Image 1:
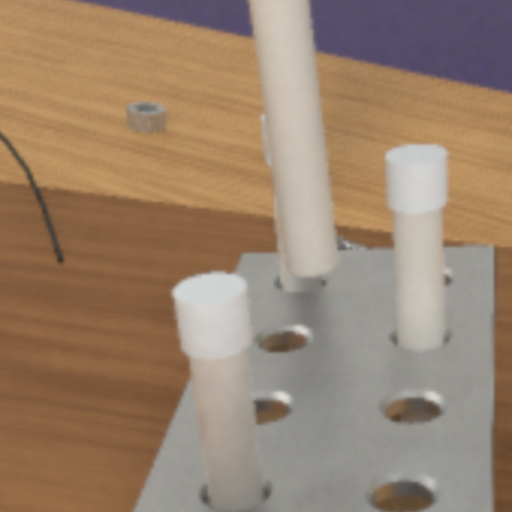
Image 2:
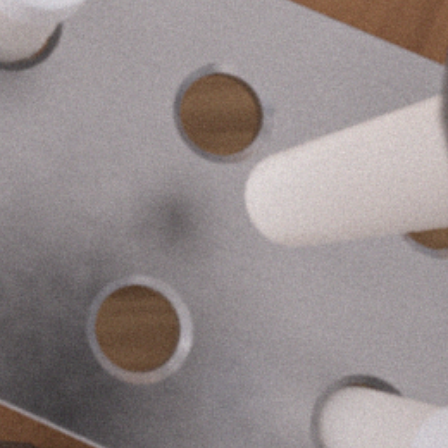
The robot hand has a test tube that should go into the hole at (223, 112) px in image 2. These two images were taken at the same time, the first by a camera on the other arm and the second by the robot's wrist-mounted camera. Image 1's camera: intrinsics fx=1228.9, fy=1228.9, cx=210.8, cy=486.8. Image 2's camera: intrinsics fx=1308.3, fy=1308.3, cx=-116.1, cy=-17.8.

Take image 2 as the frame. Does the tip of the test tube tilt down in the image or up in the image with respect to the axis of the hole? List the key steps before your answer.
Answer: Tip at (289, 199)
30 mm back along its center line: (390, 175)
If it were straight, that would be at (378, 185)
The difference has a component of 10.3 px up in the image
At about 10.03 px/mm, that's 10.3 / 10.03 = 1.0 mm
Its tail end leans asin(1.0 / 30) = 2° that way, so its tip points down in the image
Answer: Down

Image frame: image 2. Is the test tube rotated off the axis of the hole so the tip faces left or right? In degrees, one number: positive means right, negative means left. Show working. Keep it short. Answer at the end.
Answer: Tip at (289, 199)
30 mm back along its center line: (390, 175)
If it were straight, that would be at (378, 185)
The difference has a component of 12.3 px right
At about 9.91 px/mm, that's 12.3 / 9.91 = 1.2 mm
Its tail end leans asin(1.2 / 30) = 2° that way, so its tip points left
Answer: -2

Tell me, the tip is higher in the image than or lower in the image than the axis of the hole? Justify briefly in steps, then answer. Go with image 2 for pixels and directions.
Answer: Tip at (289, 199), hole at (223, 112)
Gap along the axis ≈ 31.9 mm
Pushed straight in, it lands at (224, 210)
Its miss has a component of 97.3 px down in the image
Scale that way ≈ 6.8 px/mm
Offset = 97.3 / 6.8 = 14.3 mm
Answer: Lower
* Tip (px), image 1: (312, 267)
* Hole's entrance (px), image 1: (262, 407)
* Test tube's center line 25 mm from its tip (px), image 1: (298, 154)
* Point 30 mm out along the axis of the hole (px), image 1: (248, 287)
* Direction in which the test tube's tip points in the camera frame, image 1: [0.16, 0.84, 0.52]
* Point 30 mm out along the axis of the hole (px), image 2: (283, 86)
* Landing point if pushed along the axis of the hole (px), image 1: (322, 395)

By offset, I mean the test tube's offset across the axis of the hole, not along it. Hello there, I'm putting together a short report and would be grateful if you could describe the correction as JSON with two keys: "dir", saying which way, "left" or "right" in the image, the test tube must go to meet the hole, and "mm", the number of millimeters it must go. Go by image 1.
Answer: {"dir": "left", "mm": 14.1}

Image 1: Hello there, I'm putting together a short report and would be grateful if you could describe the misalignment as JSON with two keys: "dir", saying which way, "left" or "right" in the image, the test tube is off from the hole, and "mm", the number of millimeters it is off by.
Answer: {"dir": "right", "mm": 14.1}
